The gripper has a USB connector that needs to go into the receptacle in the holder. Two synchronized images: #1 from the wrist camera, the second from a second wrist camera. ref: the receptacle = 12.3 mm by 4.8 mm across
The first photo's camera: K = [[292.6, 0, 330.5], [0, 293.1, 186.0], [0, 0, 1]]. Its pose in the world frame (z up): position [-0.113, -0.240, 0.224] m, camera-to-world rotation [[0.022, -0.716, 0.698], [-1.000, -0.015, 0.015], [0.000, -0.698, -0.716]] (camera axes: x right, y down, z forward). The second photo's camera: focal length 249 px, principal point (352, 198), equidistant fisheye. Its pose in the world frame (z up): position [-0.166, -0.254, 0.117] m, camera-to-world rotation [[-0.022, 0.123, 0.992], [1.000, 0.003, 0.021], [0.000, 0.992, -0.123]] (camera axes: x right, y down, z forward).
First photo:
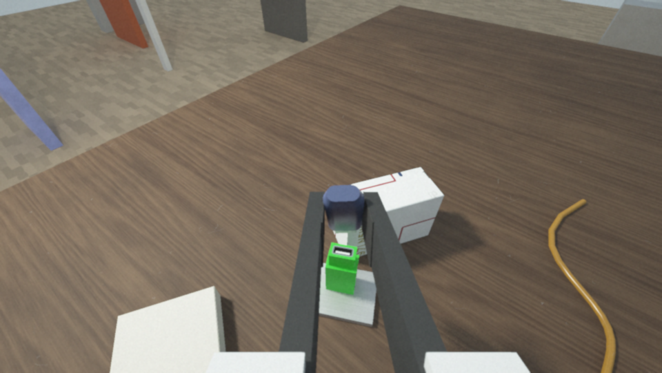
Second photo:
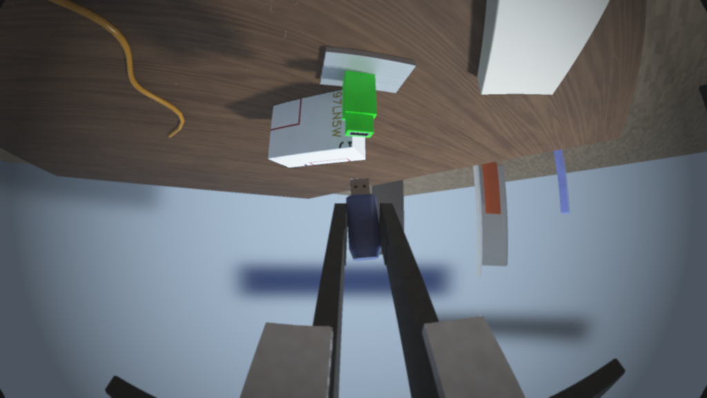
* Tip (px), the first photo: (345, 229)
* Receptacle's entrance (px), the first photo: (342, 251)
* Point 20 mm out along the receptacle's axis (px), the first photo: (343, 233)
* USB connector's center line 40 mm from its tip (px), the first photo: (343, 202)
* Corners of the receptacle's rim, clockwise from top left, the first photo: (334, 246), (352, 249), (351, 255), (333, 252)
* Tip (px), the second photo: (359, 180)
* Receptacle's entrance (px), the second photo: (359, 134)
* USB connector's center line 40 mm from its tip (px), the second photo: (364, 242)
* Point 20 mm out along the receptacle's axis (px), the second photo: (359, 162)
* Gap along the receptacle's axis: 33.6 mm
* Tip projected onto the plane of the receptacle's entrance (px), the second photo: (358, 130)
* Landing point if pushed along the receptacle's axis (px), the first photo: (343, 259)

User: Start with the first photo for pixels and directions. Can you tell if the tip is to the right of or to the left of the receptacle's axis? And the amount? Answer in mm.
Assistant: Right, 0.8 mm

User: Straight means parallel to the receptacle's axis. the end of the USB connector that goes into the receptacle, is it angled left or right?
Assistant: right

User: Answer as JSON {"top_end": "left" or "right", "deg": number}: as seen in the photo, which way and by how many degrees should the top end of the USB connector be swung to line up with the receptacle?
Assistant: {"top_end": "right", "deg": 2.3}

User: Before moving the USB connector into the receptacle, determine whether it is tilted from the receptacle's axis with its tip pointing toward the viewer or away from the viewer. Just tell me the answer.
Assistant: Away

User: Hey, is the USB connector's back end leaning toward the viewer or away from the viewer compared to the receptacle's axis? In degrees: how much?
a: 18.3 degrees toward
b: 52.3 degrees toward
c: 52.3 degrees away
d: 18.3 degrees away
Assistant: a

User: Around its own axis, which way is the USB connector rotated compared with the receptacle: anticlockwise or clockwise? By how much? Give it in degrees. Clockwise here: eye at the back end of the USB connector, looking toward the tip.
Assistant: Anticlockwise, 11.9 degrees

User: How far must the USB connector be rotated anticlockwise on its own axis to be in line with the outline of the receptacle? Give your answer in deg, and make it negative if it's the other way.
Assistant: -11.9

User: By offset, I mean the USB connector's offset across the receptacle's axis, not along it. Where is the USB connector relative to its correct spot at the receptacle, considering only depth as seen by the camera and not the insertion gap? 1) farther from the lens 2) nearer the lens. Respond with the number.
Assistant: 2

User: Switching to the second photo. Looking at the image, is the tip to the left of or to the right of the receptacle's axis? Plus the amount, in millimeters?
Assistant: Left, 0.1 mm

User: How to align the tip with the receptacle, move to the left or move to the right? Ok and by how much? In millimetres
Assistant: Right, 0.1 mm

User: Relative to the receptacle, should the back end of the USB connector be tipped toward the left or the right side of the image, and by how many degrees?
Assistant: Toward the left side, 4.2 degrees

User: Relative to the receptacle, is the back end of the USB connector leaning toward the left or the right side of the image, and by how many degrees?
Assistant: Toward the right side, 4.2 degrees
